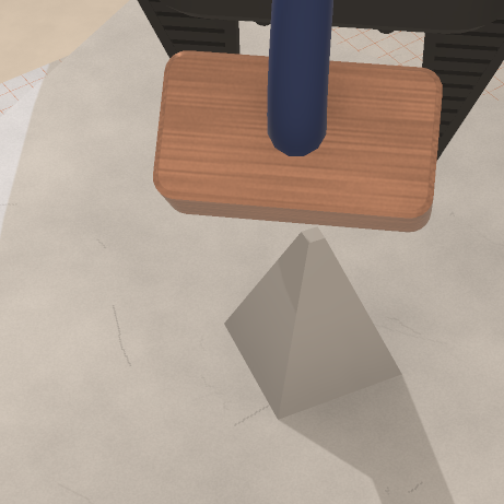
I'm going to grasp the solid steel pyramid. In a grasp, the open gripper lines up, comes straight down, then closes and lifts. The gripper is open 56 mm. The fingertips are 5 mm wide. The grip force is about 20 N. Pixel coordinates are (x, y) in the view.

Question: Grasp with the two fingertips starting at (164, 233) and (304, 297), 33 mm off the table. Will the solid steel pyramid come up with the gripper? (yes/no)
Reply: no
